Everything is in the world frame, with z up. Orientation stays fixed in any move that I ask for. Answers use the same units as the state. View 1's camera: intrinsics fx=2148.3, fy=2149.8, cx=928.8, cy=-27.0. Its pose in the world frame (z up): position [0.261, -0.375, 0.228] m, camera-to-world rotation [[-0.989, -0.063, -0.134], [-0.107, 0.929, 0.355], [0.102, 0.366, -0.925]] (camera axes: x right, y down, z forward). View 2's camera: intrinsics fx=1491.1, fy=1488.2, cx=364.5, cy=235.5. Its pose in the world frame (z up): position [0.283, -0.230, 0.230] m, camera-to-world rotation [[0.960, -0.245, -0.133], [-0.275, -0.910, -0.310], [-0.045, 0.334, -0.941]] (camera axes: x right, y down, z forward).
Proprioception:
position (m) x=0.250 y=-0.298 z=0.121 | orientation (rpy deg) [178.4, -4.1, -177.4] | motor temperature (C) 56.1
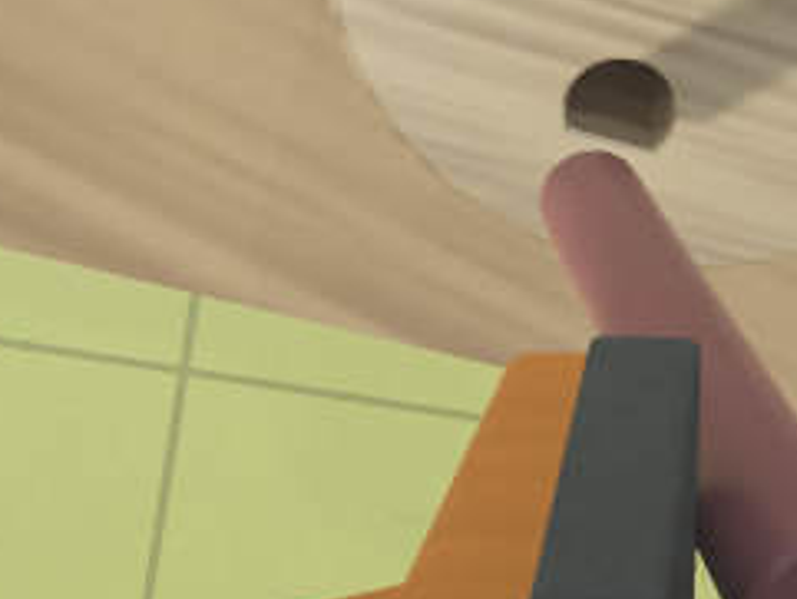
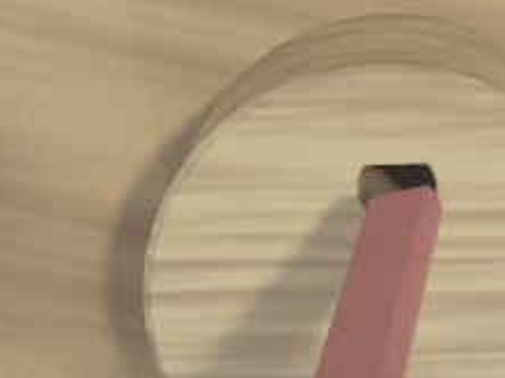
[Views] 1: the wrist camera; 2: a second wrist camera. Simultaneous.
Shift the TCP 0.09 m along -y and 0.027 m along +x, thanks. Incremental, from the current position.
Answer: x=0.027 y=-0.090 z=0.000

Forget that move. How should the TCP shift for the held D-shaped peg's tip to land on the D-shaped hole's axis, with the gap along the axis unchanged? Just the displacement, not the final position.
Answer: x=-0.002 y=-0.002 z=0.000

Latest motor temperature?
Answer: 56.1 C
